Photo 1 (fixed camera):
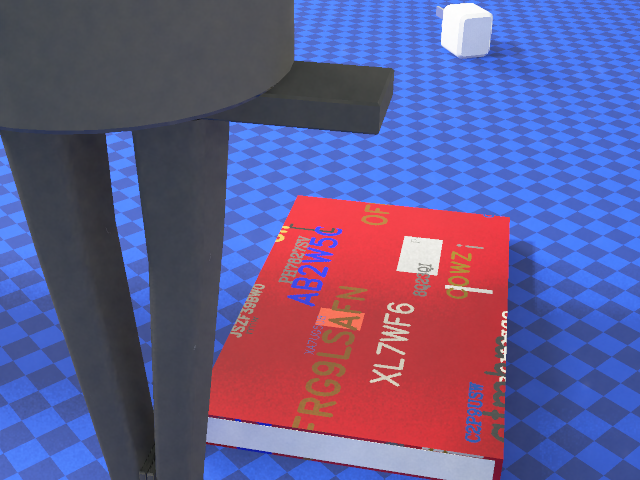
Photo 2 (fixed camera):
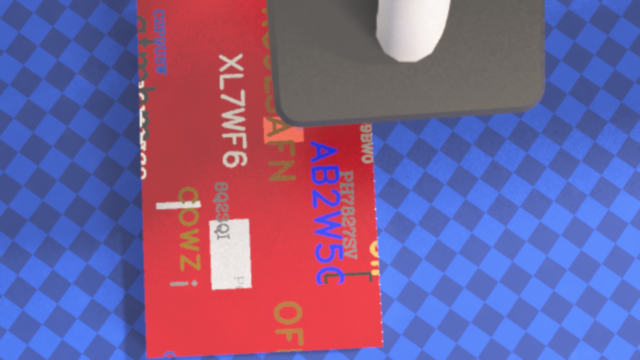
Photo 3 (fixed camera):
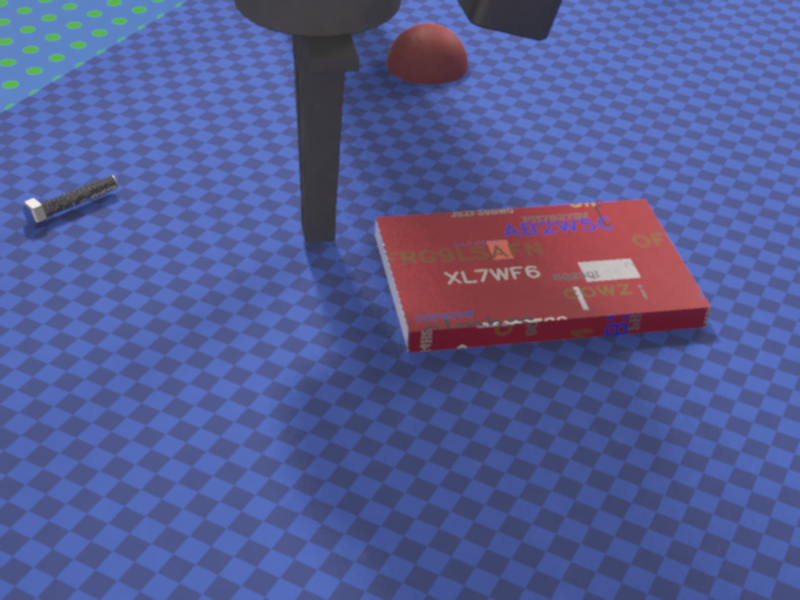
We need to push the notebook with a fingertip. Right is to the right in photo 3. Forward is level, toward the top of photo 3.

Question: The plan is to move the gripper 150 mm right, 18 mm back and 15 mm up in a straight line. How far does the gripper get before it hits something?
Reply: About 22 mm
